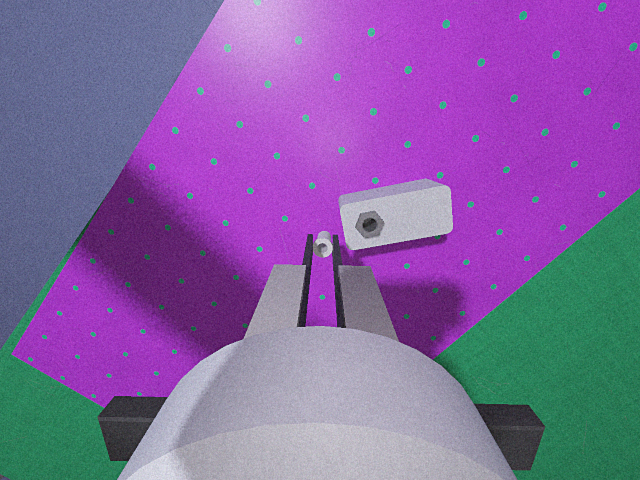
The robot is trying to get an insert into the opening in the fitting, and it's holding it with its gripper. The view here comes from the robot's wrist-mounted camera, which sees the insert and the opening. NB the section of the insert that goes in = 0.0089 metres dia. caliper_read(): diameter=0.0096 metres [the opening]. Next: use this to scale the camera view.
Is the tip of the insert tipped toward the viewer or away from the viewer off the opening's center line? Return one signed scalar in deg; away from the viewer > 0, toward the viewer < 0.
0
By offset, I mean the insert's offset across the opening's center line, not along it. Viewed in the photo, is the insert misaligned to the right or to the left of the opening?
Left
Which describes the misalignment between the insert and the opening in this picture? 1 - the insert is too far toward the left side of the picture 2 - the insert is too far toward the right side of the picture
1
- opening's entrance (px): [369, 225]
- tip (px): [324, 237]
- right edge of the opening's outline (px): [376, 223]
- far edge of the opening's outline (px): [371, 231]
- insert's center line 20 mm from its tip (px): [322, 247]
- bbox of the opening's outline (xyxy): [362, 218, 377, 232]
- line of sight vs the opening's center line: 17°
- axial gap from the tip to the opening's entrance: 7.8 mm
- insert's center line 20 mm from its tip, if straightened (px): [323, 247]
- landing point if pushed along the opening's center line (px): [324, 233]
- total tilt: 2°
